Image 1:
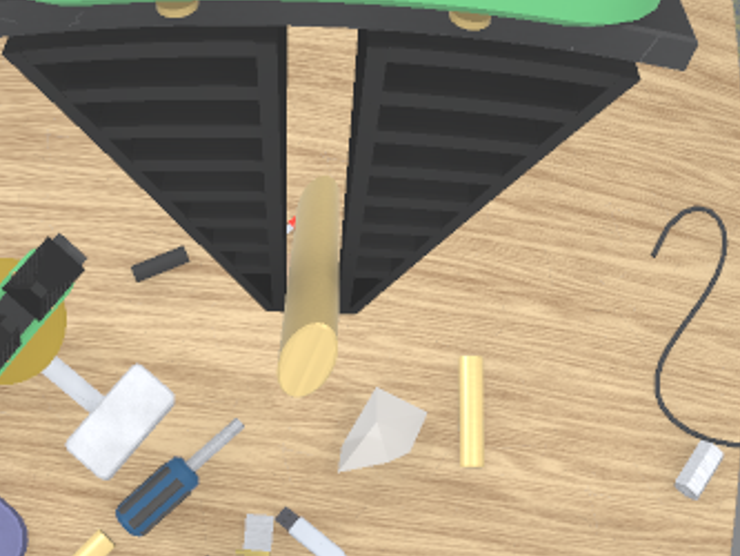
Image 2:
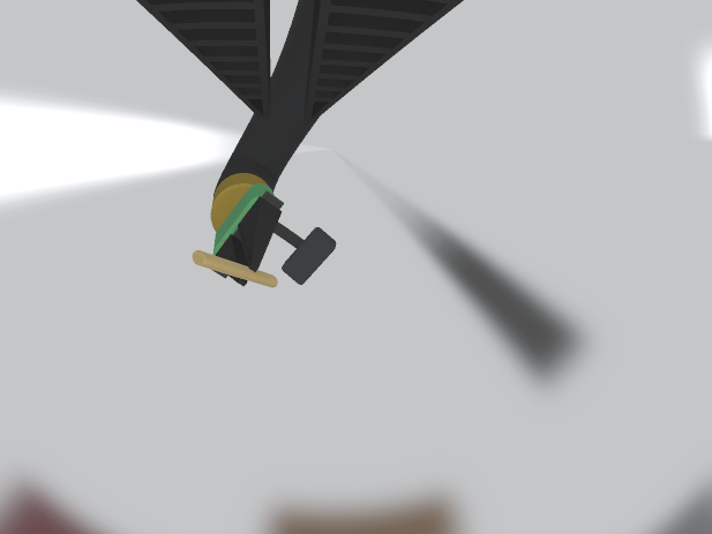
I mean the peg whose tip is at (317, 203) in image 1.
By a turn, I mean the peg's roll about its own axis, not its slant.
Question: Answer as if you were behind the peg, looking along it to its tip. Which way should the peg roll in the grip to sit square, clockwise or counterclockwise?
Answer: Counterclockwise
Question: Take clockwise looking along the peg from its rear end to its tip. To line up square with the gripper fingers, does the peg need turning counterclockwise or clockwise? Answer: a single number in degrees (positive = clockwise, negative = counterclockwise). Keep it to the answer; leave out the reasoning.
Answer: -19
